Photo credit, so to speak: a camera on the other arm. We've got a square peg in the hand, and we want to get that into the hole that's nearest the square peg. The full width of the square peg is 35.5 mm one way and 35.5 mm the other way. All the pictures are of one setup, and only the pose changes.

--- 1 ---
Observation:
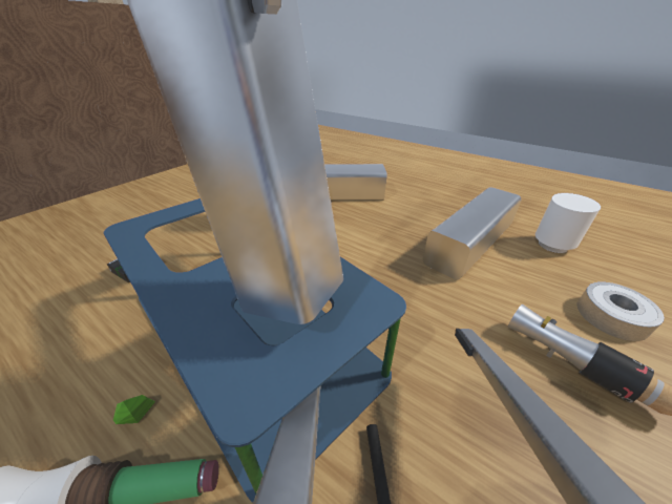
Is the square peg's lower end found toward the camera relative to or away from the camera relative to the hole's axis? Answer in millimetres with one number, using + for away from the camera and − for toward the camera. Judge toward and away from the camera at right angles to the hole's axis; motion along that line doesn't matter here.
-6.1
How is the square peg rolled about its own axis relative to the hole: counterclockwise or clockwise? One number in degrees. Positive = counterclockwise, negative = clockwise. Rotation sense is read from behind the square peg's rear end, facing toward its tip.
+21.9
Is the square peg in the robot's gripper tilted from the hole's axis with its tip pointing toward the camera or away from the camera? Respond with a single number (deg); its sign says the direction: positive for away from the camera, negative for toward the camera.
-11.0
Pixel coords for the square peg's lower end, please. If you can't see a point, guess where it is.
[294, 292]

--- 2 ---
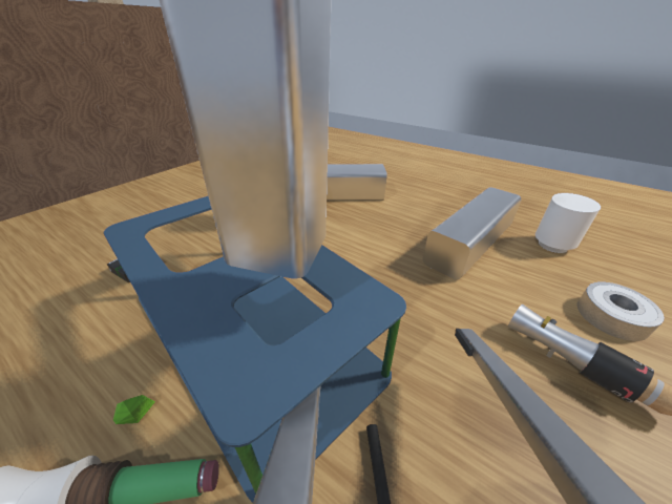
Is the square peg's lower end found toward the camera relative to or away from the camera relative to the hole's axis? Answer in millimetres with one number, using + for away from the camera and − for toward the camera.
+7.1
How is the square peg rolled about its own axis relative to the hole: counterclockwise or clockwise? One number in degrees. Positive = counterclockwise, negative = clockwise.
+32.8
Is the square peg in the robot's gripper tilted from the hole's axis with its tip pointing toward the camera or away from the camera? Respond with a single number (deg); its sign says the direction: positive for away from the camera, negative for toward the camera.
+2.8
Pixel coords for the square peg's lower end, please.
[278, 245]

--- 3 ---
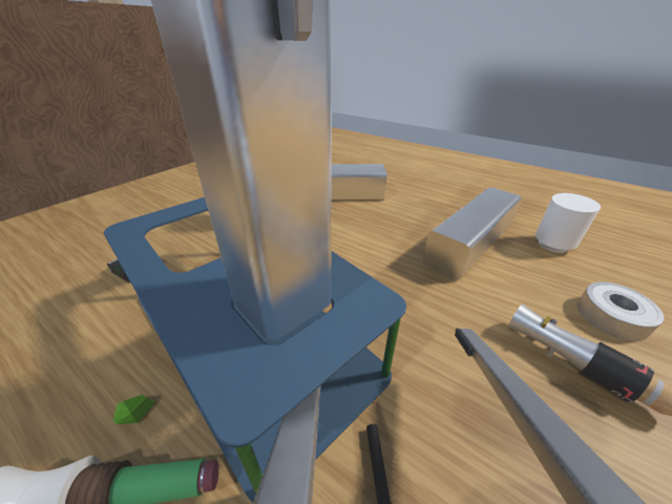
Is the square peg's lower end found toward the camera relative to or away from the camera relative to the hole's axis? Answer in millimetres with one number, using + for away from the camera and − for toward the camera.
0.0
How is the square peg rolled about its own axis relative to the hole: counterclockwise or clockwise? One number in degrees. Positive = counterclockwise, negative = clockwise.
0.0
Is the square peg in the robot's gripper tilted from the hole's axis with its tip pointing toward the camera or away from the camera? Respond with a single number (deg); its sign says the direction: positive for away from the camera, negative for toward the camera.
0.0
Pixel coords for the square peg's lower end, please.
[282, 299]

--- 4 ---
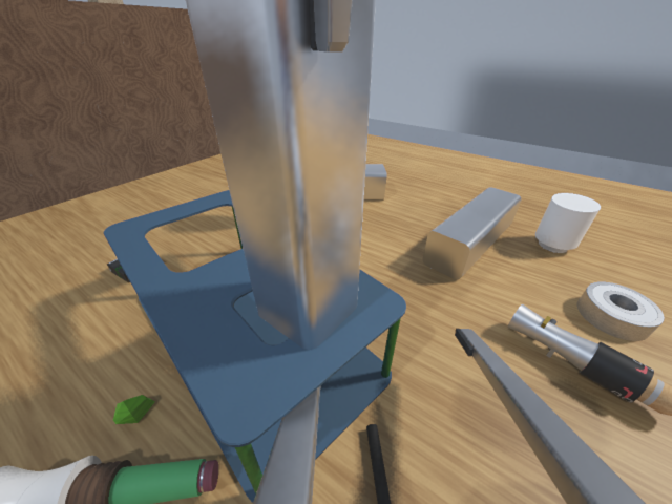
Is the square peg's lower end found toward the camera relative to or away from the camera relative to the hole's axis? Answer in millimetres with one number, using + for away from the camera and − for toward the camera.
-5.5
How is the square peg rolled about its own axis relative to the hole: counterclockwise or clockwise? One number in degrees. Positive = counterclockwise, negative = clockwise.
+8.5
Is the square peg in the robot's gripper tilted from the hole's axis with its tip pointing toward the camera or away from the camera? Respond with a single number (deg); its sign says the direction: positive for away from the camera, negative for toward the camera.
+0.5
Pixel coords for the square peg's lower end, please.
[308, 307]

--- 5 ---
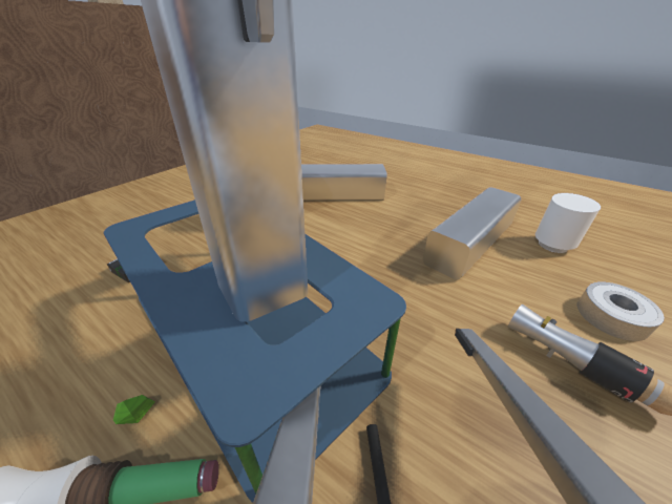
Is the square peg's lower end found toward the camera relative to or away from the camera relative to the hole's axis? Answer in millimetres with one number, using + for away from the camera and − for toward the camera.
+11.5
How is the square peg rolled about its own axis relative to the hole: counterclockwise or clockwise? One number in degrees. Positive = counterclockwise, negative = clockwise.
-9.1
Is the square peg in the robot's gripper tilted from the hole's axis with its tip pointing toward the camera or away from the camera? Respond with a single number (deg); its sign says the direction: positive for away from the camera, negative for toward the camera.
-1.7
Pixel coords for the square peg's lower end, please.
[262, 287]

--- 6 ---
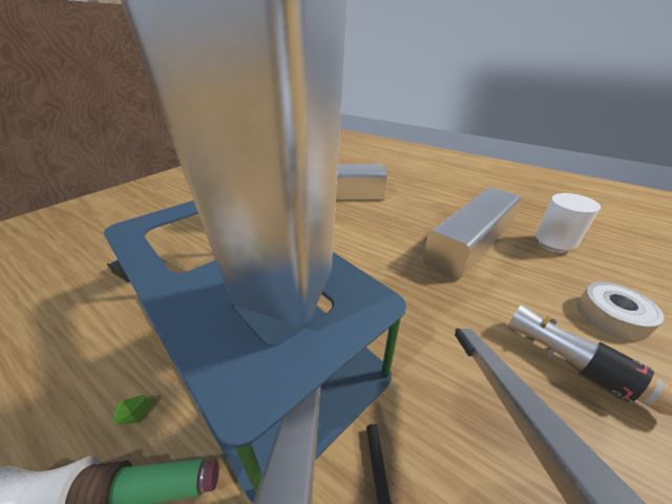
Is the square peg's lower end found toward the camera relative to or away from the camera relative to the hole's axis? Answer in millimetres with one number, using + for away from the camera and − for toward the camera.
-2.4
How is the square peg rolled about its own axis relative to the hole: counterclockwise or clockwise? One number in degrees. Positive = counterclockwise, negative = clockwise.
+30.2
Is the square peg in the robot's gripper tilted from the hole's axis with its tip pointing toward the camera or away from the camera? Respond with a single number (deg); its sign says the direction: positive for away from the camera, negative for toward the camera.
+11.0
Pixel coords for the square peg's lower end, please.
[283, 281]

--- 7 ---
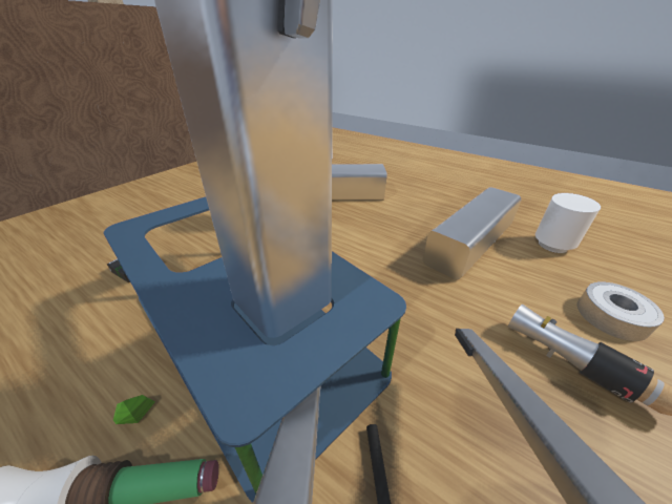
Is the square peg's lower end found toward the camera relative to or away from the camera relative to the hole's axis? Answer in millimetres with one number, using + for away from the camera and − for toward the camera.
+0.3
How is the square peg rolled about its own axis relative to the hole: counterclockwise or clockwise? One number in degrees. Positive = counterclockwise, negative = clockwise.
0.0
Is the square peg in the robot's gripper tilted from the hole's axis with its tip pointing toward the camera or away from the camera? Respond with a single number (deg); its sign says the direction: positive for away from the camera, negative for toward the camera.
-0.2
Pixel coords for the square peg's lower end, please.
[282, 297]
